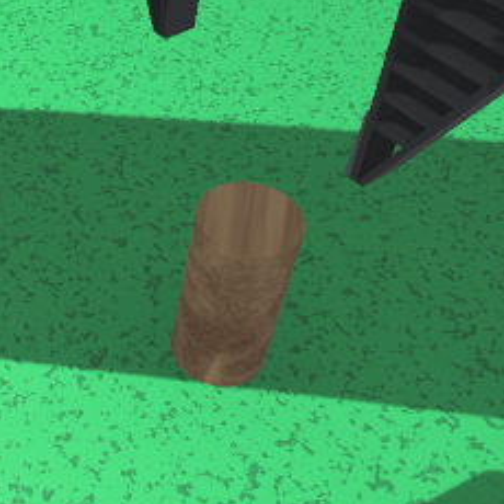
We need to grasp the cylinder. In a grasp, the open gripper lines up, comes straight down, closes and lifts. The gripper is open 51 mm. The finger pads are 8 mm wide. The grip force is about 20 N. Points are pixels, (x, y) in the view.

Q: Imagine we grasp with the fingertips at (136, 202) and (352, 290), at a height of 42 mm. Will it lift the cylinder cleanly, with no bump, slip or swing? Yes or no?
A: Yes
